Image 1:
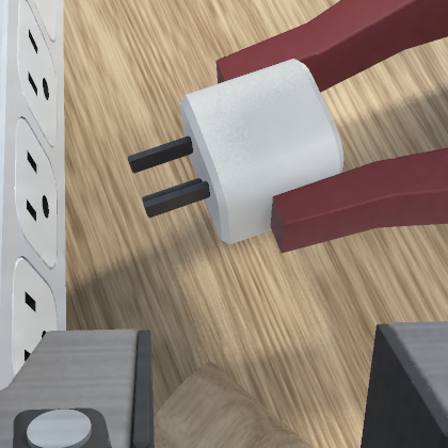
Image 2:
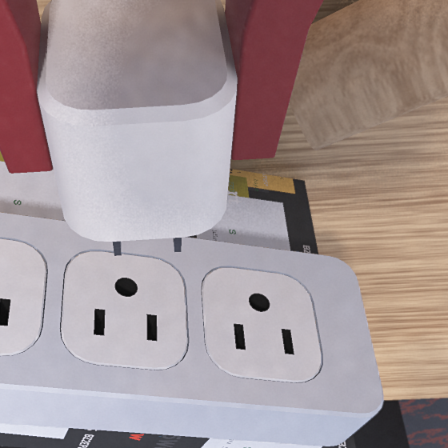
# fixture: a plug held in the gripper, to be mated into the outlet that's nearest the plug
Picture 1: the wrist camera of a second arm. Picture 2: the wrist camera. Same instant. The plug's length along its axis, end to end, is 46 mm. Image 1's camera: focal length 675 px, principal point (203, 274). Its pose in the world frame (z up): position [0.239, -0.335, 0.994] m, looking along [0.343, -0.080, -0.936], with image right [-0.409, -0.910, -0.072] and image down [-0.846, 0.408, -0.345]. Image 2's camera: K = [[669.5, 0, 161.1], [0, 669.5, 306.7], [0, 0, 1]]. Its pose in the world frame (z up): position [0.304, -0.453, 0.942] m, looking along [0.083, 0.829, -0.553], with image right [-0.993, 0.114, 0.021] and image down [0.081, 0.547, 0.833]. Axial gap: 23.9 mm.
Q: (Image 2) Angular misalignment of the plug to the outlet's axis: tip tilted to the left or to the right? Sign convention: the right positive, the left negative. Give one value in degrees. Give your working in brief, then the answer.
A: Tip at (146, 225)
30 mm back along its center line: (139, 117)
If it were straight, that would be at (180, 119)
The difference has a component of 39.4 px to the left
At about 5.52 px/mm, that's 39.4 / 5.52 = 7.1 mm
Its tail end leans asin(7.1 / 30) = 14° that way, so its tip points to the right
Answer: +14
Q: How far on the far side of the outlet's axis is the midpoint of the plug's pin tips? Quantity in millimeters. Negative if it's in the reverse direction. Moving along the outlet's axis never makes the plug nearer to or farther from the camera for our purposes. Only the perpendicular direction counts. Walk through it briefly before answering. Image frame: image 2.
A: Image 2: tip at (146, 225), outlet at (126, 306)
Image 1: tip at (140, 196), outlet at (38, 196)
Let g be the gap along the axis, d the offset away from image 2's camera, and s the offset to the right in image 2
s ≈ -1.5 mm
In image 2 it looks 18.4 mm out along the axis: 0.57 g + 0.82 d + 0.01 s = 18.4
In image 1 it looks 24.4 mm out along the axis: 0.96 g + 0.19 d - 0.18 s = 24.4
Solving: g = 24.0 mm, d = 5.8 mm
Answer: +5.8
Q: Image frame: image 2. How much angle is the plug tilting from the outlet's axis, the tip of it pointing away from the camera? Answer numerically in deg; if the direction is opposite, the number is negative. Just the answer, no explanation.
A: +4
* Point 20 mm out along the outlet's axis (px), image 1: (120, 187)
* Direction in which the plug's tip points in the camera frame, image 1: [-0.94, 0.33, -0.04]
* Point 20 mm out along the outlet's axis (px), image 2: (142, 257)
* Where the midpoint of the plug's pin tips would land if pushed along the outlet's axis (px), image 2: (126, 286)
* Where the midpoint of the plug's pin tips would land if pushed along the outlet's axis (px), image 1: (45, 206)
